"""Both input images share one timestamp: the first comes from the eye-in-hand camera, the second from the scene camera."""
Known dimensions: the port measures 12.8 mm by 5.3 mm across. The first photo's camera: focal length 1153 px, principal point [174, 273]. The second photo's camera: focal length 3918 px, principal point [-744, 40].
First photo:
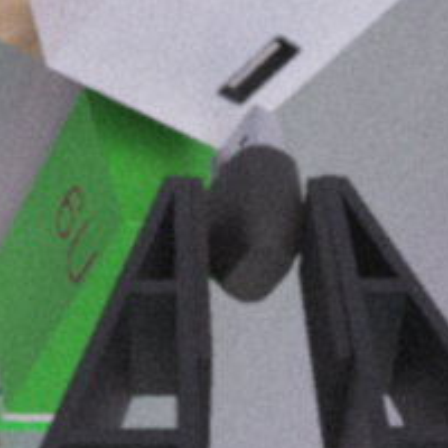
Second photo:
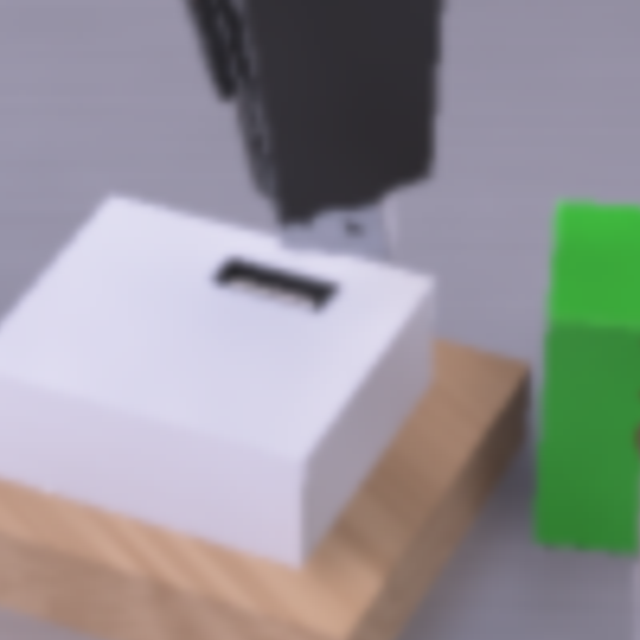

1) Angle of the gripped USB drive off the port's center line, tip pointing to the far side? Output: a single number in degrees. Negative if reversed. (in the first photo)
+17
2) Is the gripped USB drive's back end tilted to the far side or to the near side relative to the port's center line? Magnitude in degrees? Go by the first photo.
near side, 17°
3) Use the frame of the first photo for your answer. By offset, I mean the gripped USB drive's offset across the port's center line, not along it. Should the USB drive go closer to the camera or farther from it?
Closer
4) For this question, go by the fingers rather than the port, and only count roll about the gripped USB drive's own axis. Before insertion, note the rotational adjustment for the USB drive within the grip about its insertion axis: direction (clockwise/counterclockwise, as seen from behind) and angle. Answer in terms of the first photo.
Counterclockwise, 32°
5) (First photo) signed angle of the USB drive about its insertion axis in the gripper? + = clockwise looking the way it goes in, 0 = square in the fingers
+32°
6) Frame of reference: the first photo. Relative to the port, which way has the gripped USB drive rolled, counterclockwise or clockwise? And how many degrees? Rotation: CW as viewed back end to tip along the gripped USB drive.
counterclockwise, 10°
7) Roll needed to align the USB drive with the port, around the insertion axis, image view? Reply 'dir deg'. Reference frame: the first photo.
cw 10
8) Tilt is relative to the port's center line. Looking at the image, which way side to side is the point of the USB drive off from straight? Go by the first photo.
Right
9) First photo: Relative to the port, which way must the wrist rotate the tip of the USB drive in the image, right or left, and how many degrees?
Left, 9 degrees
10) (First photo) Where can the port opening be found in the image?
[258, 71]
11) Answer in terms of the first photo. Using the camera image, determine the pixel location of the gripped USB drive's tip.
[243, 138]
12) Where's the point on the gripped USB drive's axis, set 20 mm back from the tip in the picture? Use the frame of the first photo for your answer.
[252, 223]
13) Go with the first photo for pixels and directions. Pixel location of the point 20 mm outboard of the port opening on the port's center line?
[301, 171]
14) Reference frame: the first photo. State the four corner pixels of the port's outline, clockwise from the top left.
[217, 92], [278, 35], [301, 49], [240, 105]
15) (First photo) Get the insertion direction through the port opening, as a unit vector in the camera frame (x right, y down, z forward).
[-0.25, -0.79, 0.56]
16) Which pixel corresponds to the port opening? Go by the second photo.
[275, 284]
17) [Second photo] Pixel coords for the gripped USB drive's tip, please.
[339, 240]
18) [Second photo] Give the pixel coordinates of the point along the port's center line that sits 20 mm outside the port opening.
[277, 133]
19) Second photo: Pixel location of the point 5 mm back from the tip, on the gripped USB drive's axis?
[333, 212]
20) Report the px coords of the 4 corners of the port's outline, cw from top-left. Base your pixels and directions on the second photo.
[230, 257], [339, 286], [320, 311], [211, 282]
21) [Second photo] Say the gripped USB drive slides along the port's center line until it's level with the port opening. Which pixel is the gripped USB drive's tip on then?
[337, 296]
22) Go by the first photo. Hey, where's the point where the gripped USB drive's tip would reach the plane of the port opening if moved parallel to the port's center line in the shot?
[229, 103]
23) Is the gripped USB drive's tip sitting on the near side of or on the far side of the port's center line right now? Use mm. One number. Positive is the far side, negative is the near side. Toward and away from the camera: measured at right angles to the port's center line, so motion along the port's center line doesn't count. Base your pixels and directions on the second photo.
-1.9
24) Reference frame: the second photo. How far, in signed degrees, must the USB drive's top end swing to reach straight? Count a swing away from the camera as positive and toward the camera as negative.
+18°
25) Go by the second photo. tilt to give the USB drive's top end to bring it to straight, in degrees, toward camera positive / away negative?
-18°
